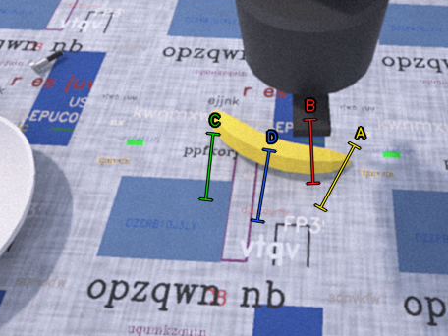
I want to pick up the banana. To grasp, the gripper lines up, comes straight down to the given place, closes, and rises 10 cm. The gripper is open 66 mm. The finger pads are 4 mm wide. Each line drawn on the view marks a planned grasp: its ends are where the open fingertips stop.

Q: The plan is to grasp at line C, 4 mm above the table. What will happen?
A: A finger hits the banana on the way in.
